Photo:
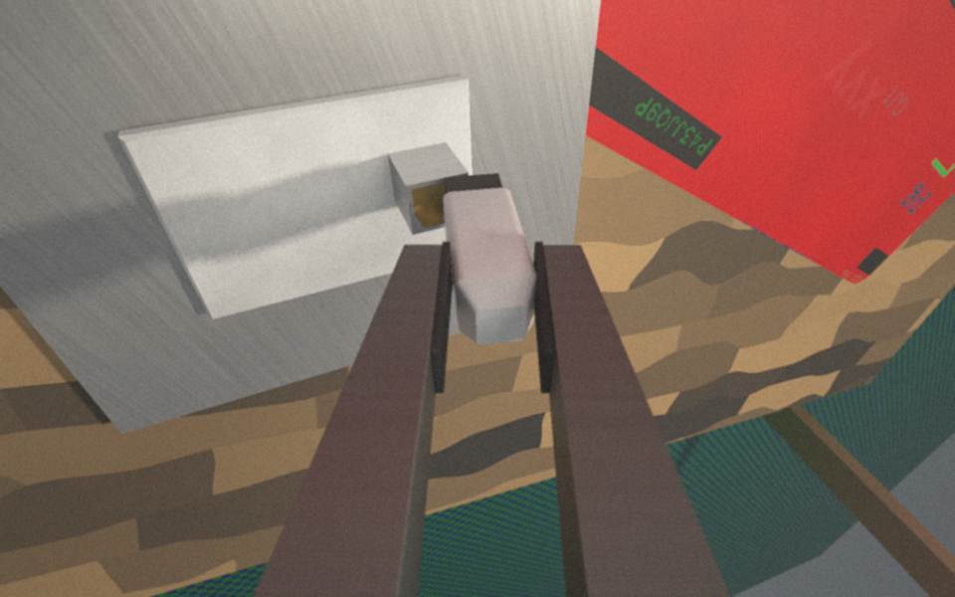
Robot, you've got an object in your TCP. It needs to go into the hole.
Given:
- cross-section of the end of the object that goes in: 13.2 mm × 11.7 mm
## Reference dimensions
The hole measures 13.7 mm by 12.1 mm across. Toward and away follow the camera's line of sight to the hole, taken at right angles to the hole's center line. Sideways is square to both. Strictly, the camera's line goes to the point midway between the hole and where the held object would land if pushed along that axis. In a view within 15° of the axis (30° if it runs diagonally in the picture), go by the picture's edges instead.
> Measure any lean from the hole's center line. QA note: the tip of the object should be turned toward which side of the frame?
Left

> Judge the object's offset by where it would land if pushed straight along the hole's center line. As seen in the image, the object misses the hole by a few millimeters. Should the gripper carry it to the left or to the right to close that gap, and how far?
To the left, 8.1 mm

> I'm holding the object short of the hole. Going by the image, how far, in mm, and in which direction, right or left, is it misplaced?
8.1 mm, right

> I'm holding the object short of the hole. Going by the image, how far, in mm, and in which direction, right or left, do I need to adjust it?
8.1 mm, left
